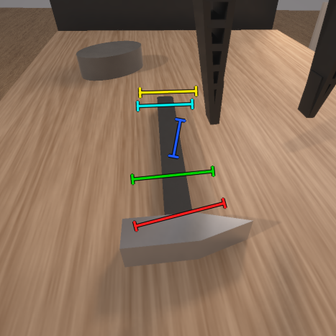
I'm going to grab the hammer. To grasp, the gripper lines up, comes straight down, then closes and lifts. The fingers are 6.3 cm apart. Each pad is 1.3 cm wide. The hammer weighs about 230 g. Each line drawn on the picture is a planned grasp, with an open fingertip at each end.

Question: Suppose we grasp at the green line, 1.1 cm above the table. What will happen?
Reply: It's held firmly, and lifts cleanly.
